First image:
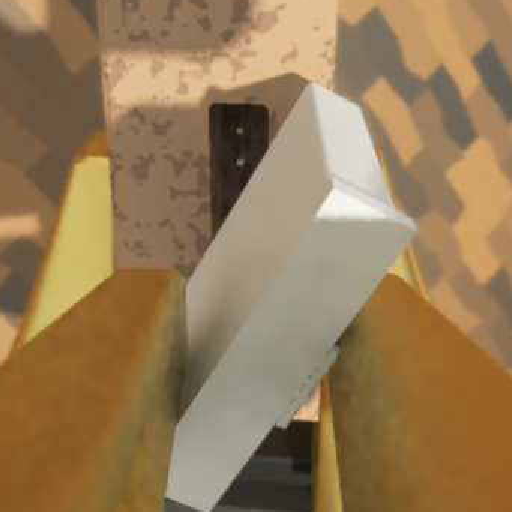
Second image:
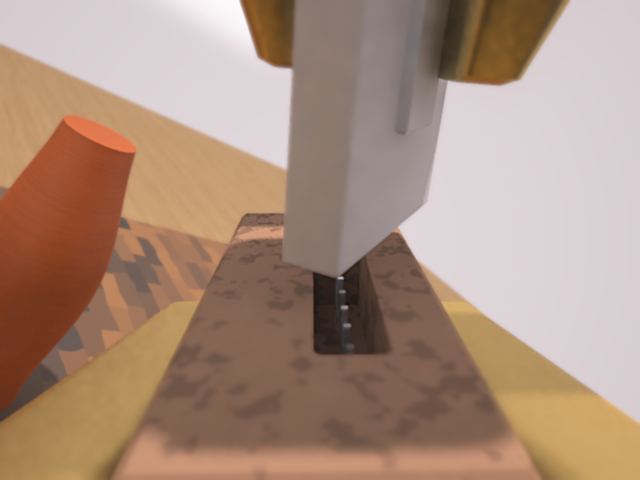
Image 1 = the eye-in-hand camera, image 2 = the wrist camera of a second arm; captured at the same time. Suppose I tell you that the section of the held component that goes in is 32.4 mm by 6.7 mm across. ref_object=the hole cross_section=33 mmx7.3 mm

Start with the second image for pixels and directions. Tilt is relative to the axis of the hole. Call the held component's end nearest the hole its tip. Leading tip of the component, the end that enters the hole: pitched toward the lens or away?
Away

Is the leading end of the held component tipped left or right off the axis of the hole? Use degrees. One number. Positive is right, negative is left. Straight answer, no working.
-5

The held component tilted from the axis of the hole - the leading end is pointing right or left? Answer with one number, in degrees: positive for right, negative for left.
-5

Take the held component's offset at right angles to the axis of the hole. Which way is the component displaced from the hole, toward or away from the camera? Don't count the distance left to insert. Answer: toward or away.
away

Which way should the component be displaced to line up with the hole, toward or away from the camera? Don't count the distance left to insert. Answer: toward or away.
toward

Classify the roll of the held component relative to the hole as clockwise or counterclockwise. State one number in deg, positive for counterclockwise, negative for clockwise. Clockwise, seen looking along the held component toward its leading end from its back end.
-29

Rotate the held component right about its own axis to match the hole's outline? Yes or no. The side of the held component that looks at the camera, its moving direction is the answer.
yes

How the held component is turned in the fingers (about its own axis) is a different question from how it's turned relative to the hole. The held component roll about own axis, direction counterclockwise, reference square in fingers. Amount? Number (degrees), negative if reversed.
-28

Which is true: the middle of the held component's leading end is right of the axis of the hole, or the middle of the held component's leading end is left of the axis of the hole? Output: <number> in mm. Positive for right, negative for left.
3.1

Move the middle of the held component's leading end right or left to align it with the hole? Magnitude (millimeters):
3.1 mm left
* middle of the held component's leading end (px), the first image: [264, 208]
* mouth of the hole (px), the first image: [239, 228]
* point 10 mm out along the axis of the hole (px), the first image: [229, 265]
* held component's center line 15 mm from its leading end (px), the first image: [264, 277]
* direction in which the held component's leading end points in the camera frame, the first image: [0.02, -0.43, 0.90]
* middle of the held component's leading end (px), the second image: [368, 227]
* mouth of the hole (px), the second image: [342, 280]
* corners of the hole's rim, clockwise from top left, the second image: [312, 237], [359, 237], [394, 354], [313, 355]
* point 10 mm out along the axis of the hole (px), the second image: [343, 201]
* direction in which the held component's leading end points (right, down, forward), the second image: [-0.08, 0.92, 0.37]
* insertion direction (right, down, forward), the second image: [0.00, 0.95, 0.33]
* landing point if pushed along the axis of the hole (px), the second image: [367, 264]
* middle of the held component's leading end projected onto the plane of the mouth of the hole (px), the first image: [267, 191]

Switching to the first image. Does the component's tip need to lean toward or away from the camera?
It needs to lean away from the camera.

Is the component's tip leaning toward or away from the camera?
It's leaning toward the camera.
